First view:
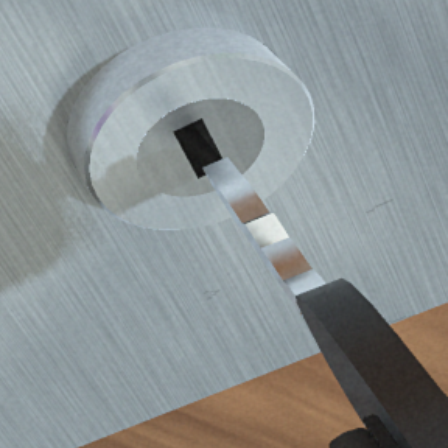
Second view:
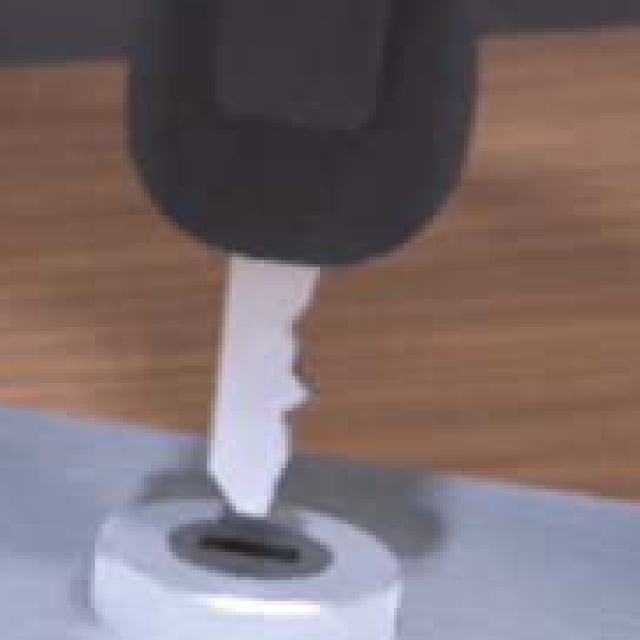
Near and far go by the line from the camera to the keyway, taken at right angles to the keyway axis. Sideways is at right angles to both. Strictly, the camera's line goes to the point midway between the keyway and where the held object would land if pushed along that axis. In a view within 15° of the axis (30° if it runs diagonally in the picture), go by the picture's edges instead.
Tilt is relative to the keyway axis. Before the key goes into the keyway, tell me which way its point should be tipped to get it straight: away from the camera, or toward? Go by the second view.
Away
